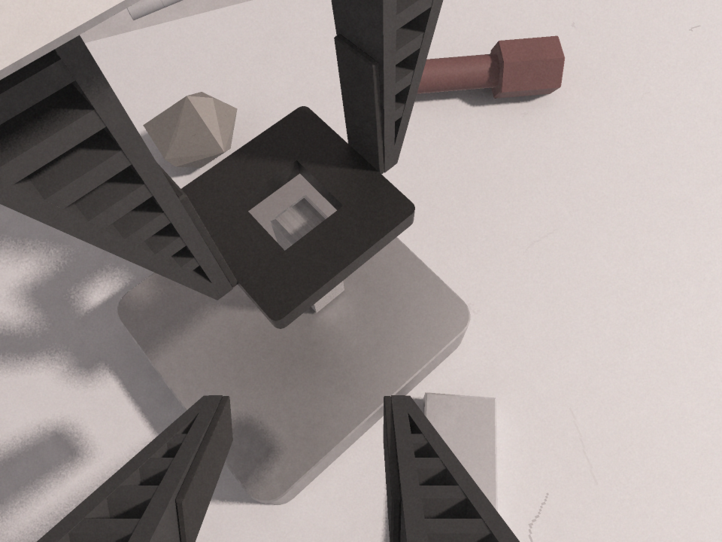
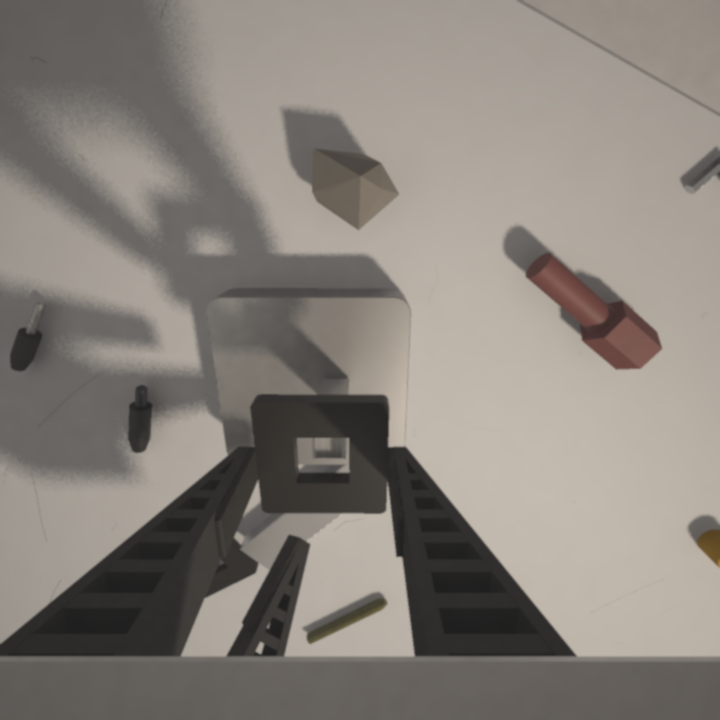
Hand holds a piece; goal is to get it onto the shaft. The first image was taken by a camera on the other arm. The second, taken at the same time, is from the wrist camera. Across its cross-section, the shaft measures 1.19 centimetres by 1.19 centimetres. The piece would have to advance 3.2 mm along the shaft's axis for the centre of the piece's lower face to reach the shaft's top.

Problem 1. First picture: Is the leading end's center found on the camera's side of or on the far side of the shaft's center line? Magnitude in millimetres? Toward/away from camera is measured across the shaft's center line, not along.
0 mm
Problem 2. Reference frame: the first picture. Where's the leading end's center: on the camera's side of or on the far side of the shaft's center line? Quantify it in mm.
0 mm
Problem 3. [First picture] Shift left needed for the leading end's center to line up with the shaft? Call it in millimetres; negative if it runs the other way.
-1
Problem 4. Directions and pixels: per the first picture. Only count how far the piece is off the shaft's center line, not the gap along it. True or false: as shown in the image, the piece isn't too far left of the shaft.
False
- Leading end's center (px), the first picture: (294, 215)
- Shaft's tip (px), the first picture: (301, 219)
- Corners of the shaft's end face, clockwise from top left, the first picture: (275, 218), (304, 197), (327, 220), (298, 243)
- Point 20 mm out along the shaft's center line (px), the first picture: (290, 175)
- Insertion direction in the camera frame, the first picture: [0.03, 0.42, 0.91]
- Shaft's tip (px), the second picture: (328, 446)
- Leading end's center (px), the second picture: (323, 451)
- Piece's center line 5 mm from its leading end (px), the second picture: (322, 459)
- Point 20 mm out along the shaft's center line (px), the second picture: (323, 484)
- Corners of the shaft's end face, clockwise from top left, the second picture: (314, 435), (341, 435), (342, 458), (315, 458)
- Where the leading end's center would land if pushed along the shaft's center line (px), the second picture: (324, 445)
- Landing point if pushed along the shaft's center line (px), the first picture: (296, 222)
